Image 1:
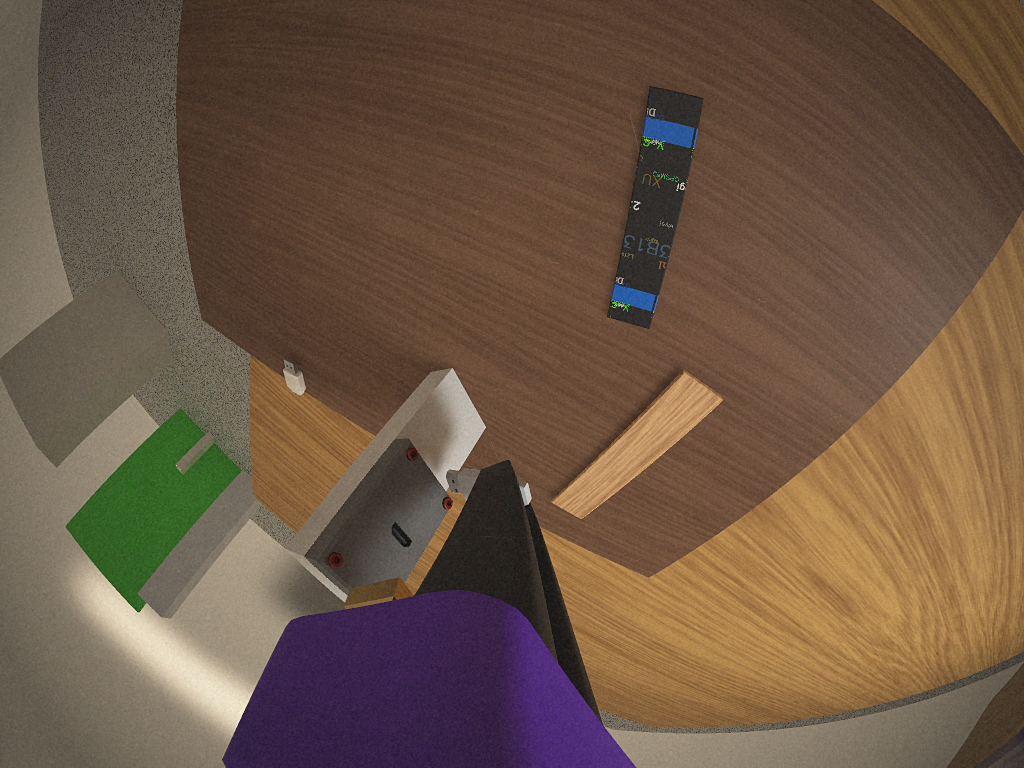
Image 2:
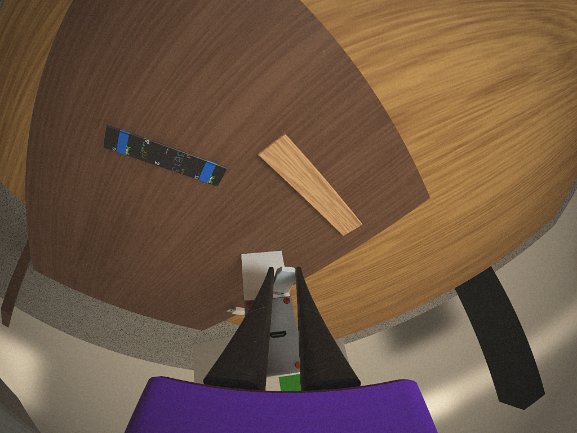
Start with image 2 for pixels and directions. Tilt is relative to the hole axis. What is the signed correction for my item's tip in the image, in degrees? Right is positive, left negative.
9°
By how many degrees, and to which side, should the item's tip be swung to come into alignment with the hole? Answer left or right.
9 degrees, right
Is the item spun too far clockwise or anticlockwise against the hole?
clockwise
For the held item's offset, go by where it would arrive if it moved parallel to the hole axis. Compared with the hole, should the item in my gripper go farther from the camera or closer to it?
It should go closer to the camera.
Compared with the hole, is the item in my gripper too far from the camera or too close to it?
It's too far from the camera.
